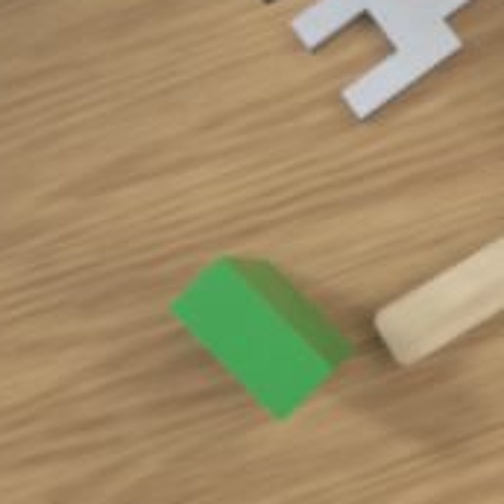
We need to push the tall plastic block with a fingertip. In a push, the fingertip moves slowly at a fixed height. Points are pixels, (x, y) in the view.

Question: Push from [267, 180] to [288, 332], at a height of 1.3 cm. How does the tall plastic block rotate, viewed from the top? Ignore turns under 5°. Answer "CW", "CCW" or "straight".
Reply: CCW
